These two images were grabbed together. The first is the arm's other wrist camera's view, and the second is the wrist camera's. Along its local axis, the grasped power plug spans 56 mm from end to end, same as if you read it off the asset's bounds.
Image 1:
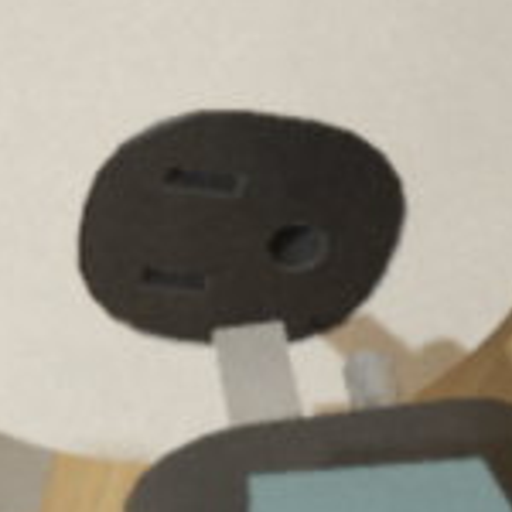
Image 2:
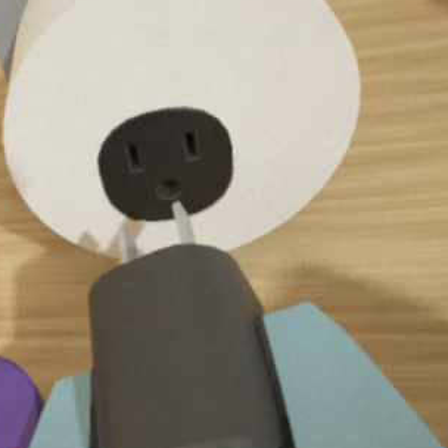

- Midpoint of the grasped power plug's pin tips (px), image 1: [303, 372]
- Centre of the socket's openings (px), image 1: [239, 240]
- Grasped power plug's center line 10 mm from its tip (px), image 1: [322, 448]
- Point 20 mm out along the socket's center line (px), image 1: [254, 381]
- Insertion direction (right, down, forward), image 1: [0.02, -0.74, 0.68]
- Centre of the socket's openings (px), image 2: [165, 170]
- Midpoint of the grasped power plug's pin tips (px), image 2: [163, 236]
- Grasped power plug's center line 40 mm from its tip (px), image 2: [196, 403]
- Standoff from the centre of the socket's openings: 15.0 mm
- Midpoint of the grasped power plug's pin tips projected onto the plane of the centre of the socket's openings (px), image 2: [156, 192]
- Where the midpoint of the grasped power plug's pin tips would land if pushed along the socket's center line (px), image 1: [288, 270]
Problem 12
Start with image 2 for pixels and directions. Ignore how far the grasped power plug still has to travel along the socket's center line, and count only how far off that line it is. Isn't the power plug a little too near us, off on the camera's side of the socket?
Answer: No
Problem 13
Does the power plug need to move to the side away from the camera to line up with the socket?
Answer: No
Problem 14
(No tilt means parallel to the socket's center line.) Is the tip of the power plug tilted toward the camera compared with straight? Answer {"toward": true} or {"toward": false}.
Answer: {"toward": true}
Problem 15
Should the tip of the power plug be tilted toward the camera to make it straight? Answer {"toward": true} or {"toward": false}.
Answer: {"toward": false}
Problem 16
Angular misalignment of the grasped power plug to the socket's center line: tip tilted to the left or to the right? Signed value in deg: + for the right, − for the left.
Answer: -2
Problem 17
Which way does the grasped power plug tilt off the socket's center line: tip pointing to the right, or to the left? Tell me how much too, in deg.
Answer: Left, 2 degrees
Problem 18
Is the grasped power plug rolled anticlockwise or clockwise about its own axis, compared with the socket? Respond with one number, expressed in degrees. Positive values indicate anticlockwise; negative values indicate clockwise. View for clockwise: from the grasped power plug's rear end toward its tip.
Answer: 16
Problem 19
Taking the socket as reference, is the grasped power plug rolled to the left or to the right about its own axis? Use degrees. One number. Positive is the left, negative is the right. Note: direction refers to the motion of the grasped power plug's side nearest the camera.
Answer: 16
